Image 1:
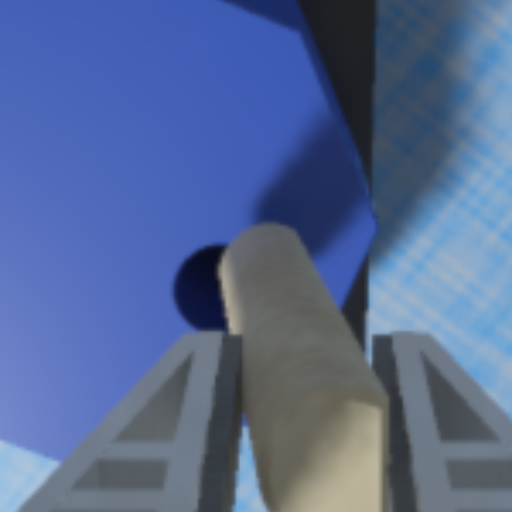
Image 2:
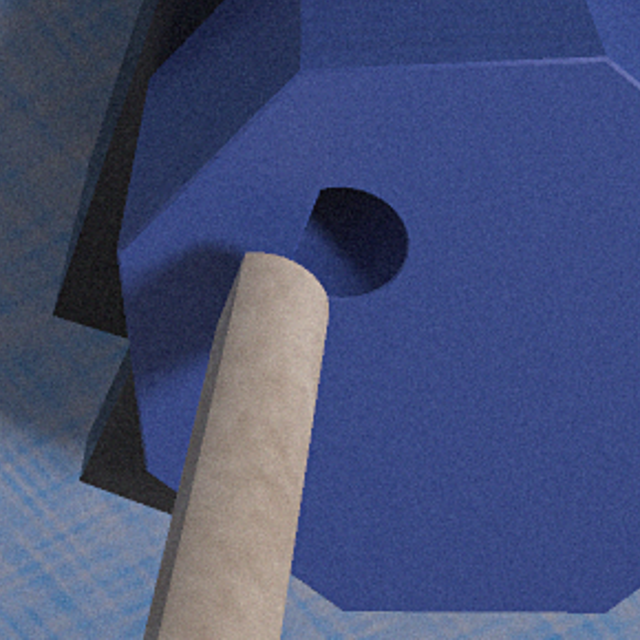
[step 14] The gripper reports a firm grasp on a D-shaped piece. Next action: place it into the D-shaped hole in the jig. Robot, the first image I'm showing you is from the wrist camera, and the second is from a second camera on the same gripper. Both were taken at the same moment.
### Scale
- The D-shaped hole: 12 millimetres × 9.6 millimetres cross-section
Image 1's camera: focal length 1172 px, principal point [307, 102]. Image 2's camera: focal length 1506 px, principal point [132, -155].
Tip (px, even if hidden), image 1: [268, 269]
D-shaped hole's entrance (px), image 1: [222, 290]
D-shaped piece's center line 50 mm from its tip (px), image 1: [320, 410]
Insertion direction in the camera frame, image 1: [-0.03, -0.21, 0.98]
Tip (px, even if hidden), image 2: [266, 295]
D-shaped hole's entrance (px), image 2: [340, 244]
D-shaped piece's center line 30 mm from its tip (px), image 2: [207, 590]
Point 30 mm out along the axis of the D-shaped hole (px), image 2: [349, 492]
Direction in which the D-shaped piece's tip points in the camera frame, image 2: [0.22, -0.45, 0.86]
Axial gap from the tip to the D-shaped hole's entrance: 4.6 mm
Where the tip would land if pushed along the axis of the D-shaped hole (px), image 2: [267, 264]
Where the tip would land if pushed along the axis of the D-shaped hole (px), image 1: [268, 256]
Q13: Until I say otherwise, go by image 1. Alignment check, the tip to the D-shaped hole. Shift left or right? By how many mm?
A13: Left, 5.3 mm
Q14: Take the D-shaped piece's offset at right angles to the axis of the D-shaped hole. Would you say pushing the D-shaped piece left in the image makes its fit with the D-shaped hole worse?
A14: No
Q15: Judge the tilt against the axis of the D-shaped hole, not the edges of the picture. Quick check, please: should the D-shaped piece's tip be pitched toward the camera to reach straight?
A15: Yes
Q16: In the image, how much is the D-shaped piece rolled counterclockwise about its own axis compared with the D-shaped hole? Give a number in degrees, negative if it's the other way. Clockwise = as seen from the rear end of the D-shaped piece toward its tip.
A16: 1
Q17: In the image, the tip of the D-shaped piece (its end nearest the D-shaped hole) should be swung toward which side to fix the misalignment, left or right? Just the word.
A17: right
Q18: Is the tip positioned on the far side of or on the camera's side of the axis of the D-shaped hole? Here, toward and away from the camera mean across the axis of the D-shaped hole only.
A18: Camera's side
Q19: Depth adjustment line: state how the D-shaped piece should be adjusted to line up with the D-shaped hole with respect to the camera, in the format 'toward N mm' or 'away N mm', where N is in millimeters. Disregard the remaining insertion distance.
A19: away 4.7 mm
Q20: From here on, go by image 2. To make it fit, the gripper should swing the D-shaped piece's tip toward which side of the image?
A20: Left
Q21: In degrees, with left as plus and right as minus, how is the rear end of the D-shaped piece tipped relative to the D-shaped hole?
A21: +7°
